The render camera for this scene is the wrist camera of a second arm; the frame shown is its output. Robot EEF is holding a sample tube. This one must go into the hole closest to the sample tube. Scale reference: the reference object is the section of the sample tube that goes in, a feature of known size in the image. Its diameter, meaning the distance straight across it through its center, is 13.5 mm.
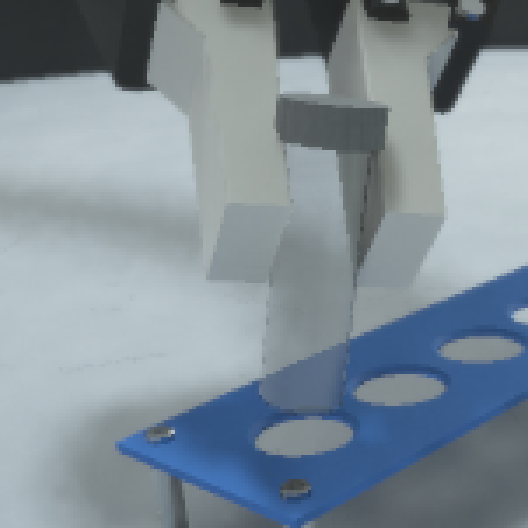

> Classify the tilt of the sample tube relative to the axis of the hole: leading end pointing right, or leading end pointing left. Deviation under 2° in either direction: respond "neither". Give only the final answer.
Left
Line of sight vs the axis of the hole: 66°
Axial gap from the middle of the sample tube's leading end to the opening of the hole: 7.0 mm
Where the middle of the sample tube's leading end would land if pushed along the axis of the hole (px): (304, 440)
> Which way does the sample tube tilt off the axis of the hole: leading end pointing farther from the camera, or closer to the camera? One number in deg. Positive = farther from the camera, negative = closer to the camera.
-2
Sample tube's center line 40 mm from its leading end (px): (327, 153)
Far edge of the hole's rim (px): (301, 410)
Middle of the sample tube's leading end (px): (300, 401)
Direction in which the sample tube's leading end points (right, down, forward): [-0.14, 0.92, 0.35]
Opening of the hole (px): (303, 430)
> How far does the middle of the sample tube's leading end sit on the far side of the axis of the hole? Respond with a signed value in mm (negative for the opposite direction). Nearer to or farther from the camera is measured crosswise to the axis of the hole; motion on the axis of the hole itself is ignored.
-4.1
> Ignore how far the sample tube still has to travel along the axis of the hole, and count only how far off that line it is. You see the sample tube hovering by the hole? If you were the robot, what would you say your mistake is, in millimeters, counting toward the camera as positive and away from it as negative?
+4.1 mm
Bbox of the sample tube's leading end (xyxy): [262, 388, 337, 415]
